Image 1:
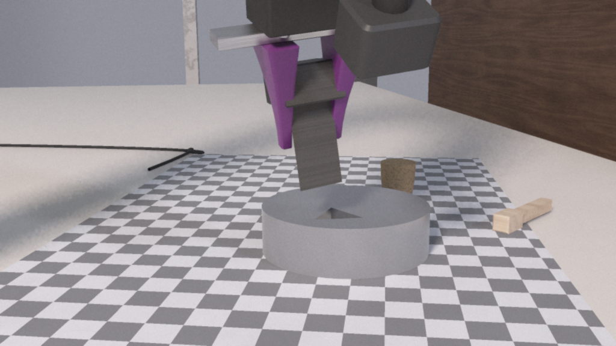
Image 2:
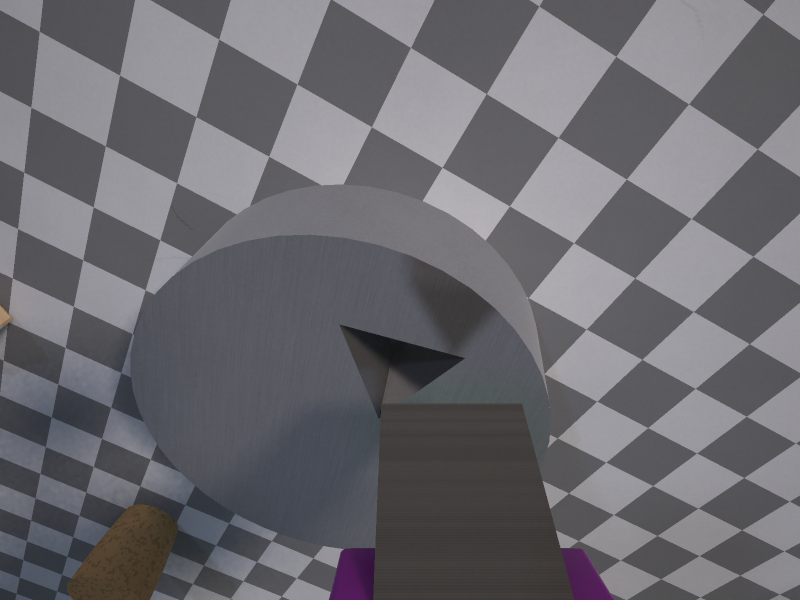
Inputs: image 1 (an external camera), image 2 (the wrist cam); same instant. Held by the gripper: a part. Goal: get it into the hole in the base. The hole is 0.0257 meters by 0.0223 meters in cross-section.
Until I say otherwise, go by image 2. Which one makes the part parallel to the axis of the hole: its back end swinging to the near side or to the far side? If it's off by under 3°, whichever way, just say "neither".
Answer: neither
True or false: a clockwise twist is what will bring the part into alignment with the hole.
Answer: True
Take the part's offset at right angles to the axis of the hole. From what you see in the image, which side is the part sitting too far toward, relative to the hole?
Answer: The right
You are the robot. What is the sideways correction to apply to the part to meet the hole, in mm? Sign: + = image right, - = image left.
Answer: -11.7 mm
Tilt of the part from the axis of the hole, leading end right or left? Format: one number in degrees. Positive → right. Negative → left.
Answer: -7.1
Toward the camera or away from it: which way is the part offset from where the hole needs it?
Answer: Toward
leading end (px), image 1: (316, 184)
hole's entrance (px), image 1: (335, 214)
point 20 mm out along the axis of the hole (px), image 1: (336, 178)
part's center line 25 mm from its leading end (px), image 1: (310, 136)
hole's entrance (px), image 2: (393, 369)
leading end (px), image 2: (449, 431)
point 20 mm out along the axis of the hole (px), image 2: (378, 443)
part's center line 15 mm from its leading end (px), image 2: (457, 510)
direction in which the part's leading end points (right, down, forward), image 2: [0.00, -0.56, 0.83]
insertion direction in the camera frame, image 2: [0.12, -0.53, 0.84]
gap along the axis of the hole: 18.3 mm
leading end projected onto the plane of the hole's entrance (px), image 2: (453, 363)
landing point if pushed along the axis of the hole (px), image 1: (316, 218)
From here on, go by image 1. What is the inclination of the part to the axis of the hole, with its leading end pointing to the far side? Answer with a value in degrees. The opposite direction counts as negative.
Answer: 0.9
